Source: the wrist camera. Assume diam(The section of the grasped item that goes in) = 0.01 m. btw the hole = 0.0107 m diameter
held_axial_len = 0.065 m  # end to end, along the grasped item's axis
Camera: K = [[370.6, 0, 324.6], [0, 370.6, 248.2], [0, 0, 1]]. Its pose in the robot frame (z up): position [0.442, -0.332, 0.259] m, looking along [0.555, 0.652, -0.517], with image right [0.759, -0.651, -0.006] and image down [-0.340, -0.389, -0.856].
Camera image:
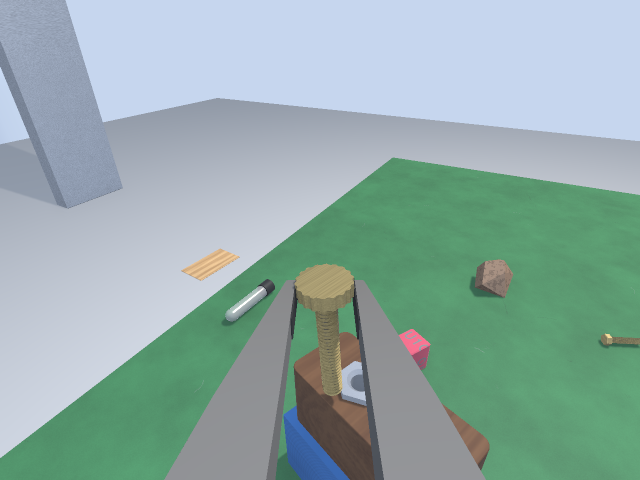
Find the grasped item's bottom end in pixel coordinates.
x=332, y=388
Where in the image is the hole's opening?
x=361, y=380
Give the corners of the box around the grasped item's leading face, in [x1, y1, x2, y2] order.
[322, 380, 342, 396]
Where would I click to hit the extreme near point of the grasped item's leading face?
x=331, y=396
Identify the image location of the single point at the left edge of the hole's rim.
x=350, y=379
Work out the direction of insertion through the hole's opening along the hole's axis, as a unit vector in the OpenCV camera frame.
[0.01, 0.86, 0.52]
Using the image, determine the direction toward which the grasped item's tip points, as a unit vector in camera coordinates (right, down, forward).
[0.06, 0.85, 0.52]
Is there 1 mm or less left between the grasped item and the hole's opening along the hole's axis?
no
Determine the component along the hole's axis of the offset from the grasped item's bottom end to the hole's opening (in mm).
4.1
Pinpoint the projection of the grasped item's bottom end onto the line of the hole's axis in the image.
x=361, y=374
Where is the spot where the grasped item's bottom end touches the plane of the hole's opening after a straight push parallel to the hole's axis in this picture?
x=332, y=393
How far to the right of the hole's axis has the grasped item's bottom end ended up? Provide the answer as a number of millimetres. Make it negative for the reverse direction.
-14.2
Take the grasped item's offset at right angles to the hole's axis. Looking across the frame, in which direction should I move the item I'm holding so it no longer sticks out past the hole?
To the right.
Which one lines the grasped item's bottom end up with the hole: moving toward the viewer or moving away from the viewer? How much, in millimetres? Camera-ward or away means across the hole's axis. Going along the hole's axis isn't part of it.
9.2 mm away
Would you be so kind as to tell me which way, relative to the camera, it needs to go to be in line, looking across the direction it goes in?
Away from the camera
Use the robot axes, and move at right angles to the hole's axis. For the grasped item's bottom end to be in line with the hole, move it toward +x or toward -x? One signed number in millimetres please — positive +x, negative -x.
16.5
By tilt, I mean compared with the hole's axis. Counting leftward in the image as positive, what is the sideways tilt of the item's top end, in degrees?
3°
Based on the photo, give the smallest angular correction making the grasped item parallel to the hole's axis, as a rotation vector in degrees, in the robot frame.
[2, 2, 0]
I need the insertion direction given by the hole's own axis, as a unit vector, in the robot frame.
[0.00, 0.00, -1.00]
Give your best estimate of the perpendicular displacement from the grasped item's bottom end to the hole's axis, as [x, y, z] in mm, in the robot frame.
[16.5, -3.6, 0.0]
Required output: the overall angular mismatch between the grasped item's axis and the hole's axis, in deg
3
